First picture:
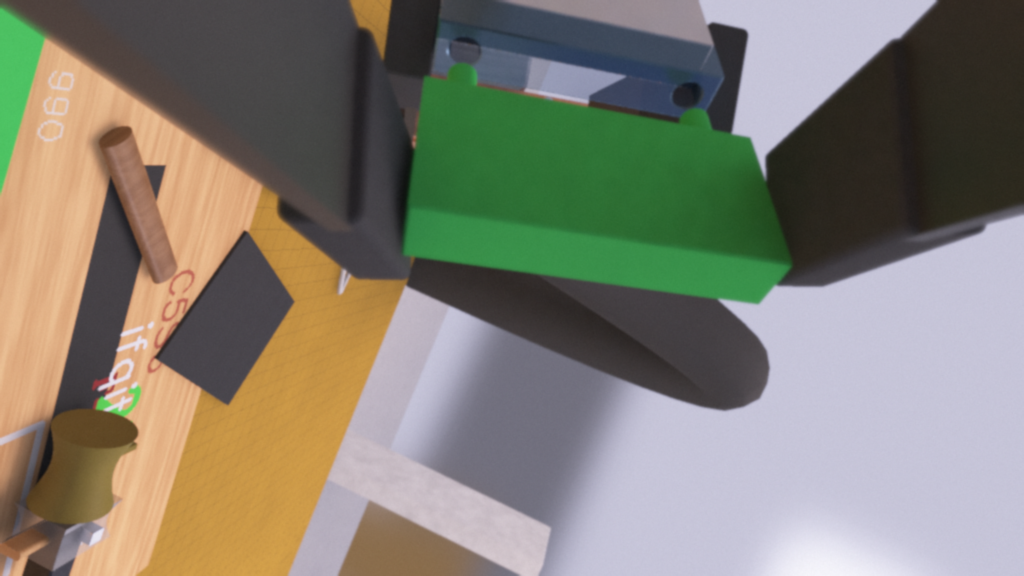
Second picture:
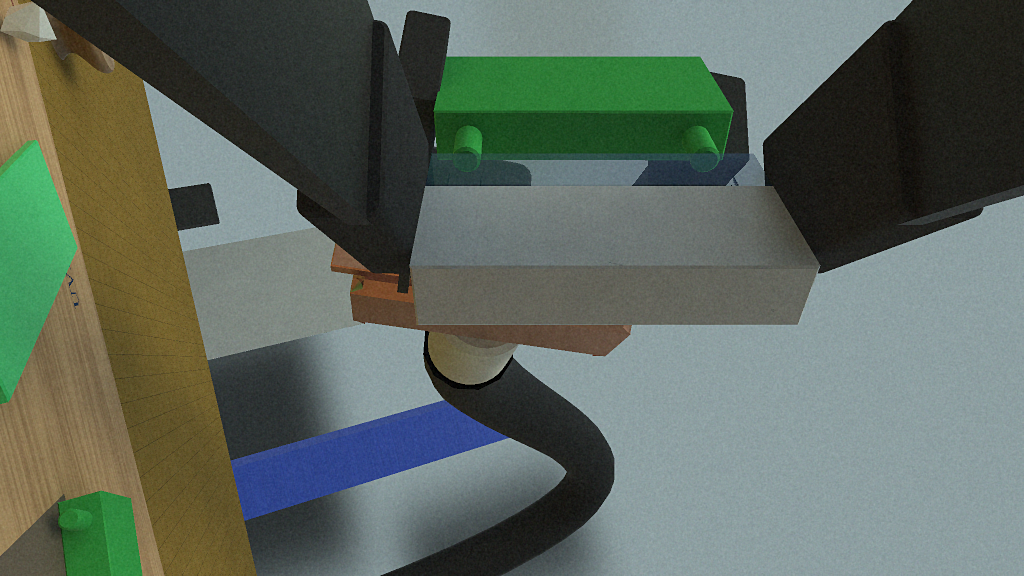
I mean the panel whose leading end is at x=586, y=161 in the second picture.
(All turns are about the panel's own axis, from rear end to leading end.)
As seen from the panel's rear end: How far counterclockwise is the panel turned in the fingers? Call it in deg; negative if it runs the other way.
-11.6

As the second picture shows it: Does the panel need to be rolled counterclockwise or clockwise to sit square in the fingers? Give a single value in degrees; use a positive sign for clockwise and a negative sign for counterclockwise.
+11.6
